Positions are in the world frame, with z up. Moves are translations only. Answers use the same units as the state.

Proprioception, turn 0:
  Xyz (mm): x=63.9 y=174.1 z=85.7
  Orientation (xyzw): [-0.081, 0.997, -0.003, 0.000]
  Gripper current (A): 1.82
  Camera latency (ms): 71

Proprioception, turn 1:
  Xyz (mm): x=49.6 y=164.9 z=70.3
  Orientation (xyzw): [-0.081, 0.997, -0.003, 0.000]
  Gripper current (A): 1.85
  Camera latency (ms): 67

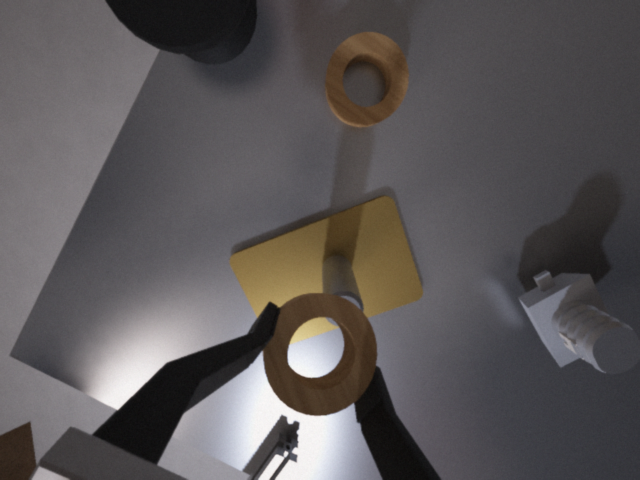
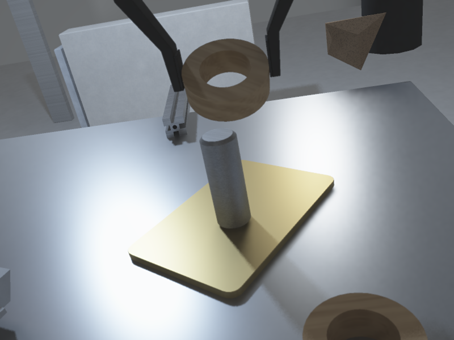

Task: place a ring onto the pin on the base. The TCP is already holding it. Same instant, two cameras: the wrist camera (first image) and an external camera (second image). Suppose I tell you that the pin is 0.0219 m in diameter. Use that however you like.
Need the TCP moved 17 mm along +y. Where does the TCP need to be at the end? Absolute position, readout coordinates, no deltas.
x=49.6 y=181.9 z=70.3

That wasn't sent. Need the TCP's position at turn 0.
x=63.9 y=174.1 z=85.7
